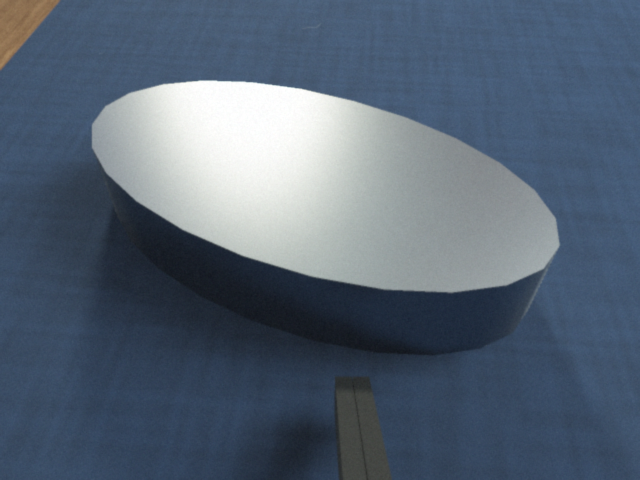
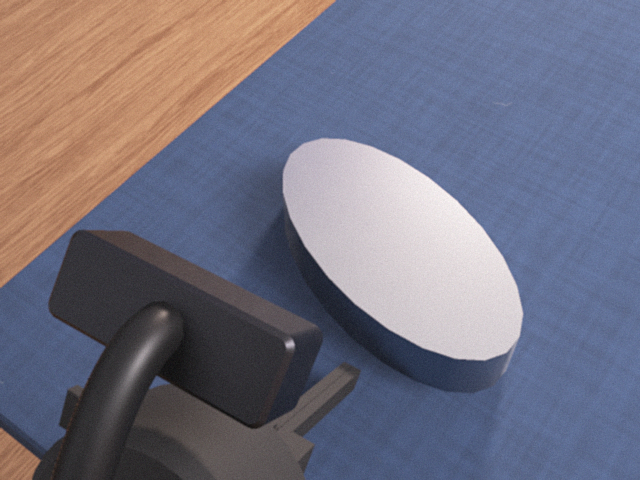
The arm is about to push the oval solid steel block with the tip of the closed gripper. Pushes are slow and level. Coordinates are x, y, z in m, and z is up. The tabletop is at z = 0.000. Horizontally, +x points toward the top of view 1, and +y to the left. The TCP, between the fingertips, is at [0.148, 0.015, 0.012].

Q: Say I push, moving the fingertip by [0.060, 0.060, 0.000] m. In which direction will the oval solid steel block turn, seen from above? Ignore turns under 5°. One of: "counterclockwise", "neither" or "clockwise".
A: clockwise

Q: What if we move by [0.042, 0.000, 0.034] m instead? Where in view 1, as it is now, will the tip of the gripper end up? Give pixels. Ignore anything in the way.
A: [351, 198]

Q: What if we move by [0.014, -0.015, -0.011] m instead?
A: [396, 367]

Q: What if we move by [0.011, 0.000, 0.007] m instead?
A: [350, 344]
